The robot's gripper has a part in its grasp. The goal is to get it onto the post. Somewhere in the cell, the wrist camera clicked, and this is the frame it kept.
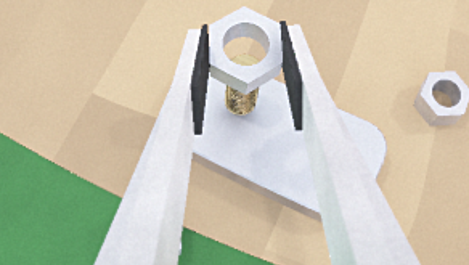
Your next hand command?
Tilt the part's top 8° to the far side, pivoting on its bottom. Shift the part 1 mm right and 11 mm to the far side. Then slide it straight on.
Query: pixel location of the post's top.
(245, 68)
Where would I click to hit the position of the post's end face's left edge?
(228, 66)
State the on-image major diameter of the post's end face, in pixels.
35 px
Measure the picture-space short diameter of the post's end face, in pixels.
30 px
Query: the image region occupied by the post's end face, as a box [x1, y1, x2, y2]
[228, 53, 262, 84]
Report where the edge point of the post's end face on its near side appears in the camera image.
(243, 83)
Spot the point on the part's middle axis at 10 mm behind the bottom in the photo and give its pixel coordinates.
(245, 44)
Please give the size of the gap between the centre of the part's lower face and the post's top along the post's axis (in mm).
27 mm
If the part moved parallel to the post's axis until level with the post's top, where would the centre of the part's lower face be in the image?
(237, 98)
